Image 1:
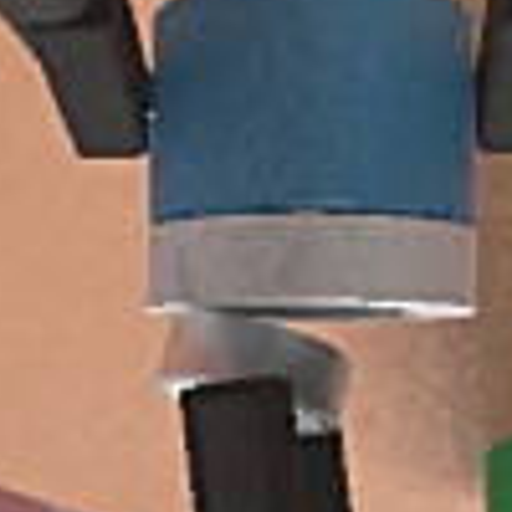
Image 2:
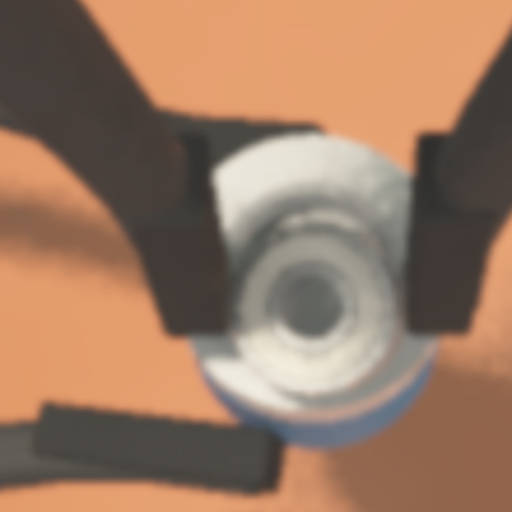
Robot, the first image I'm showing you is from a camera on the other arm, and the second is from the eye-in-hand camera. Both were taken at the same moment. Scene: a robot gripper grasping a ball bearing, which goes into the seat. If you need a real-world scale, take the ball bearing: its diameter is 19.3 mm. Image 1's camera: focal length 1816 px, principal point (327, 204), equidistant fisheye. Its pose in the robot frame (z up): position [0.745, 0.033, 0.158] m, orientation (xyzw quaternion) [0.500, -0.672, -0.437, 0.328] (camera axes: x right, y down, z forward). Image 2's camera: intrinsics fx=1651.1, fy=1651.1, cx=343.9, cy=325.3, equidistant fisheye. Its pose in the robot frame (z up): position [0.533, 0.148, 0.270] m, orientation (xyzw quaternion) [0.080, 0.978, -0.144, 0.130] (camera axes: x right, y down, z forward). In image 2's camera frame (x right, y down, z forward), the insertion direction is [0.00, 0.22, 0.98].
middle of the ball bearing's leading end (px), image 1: (262, 343)
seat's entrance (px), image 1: (311, 312)
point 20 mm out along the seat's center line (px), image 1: (311, 510)
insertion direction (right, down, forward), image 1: [0.00, -0.99, 0.13]
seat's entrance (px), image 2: (310, 270)
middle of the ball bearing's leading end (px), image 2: (325, 309)
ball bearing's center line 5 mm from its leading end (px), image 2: (315, 308)
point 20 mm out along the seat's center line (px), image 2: (307, 221)
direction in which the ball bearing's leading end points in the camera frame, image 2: [0.22, 0.02, 0.98]
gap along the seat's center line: 0.30 cm
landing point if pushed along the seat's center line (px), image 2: (326, 315)
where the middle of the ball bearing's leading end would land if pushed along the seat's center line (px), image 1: (262, 313)
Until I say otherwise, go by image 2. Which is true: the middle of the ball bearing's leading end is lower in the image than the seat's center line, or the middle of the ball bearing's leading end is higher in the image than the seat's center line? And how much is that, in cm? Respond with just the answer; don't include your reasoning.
lower, 0.54 cm
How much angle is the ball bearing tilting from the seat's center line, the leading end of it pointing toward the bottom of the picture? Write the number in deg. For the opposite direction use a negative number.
-11
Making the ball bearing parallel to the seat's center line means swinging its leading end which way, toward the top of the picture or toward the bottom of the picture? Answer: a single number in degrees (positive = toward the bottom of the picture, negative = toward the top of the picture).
11
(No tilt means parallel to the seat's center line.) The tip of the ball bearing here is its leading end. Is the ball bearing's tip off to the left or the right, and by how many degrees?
The right, 13°
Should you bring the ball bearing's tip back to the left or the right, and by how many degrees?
The left, 13°
